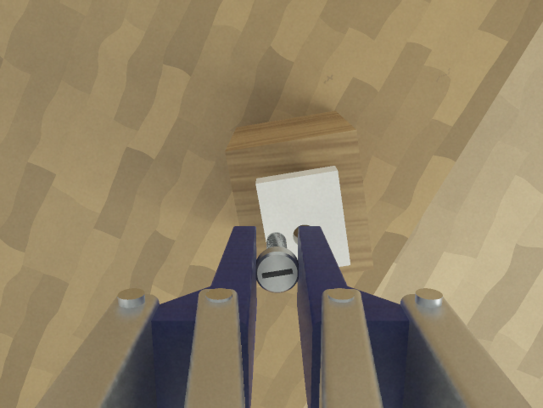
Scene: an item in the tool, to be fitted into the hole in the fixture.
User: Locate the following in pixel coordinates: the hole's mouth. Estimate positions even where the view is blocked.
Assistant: [304, 235]
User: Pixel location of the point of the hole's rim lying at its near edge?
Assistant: [303, 224]
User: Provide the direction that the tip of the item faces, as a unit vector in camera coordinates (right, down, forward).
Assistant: [0.00, -0.27, 0.96]
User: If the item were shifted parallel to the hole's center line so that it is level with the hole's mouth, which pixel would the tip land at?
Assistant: [276, 231]
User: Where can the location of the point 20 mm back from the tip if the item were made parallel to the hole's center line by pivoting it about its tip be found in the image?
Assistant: [277, 267]
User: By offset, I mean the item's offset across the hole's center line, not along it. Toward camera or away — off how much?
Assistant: 2.5 mm toward the camera.
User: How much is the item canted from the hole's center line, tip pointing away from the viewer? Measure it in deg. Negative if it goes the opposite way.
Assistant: 0
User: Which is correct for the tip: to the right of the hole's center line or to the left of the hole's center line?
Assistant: Left
